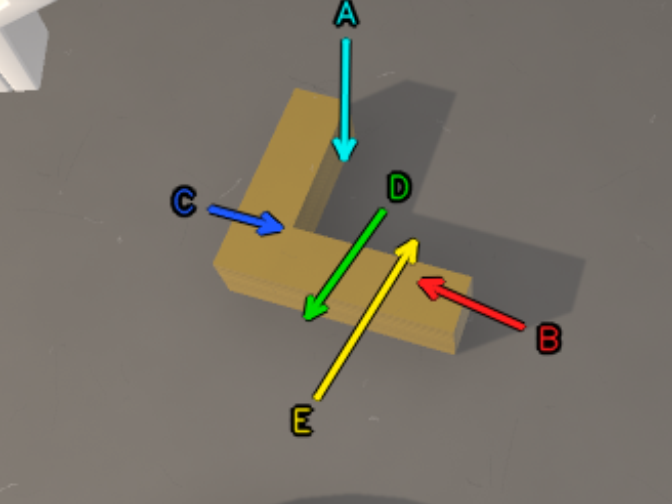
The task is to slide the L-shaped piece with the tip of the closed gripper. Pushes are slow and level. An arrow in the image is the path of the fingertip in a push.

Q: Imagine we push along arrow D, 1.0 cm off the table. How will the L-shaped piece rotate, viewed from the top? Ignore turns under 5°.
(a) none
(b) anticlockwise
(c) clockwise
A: c
